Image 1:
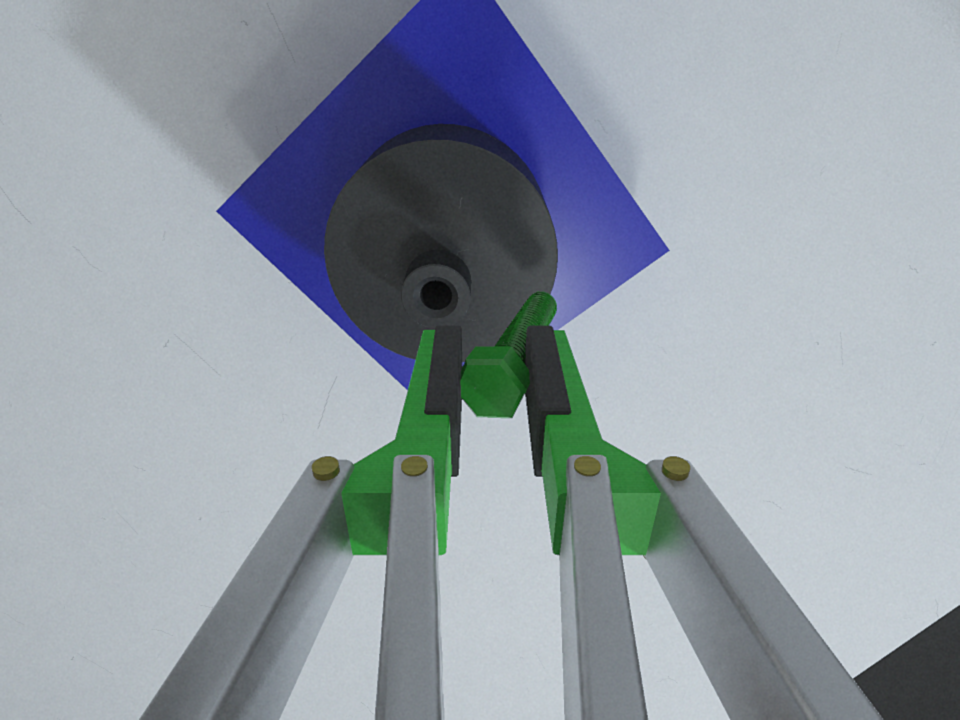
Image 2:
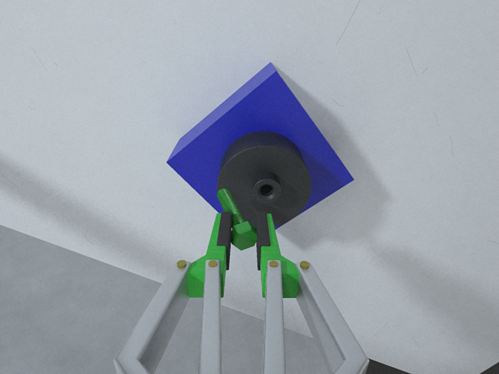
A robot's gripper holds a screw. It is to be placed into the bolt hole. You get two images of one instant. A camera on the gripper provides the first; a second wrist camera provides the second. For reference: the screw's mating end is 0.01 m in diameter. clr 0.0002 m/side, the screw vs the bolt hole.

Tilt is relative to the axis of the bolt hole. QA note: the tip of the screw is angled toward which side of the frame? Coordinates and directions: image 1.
Right
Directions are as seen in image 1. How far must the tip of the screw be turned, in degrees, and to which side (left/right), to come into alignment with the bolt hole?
18 degrees, left
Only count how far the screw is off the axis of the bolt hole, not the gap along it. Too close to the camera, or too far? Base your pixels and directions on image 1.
Too far.
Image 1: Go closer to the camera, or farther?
Closer.
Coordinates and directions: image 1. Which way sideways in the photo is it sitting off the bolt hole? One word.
right
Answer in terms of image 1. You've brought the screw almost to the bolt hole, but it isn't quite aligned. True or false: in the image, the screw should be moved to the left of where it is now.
True
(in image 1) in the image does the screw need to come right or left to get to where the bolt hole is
left
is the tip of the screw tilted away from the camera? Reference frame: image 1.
yes
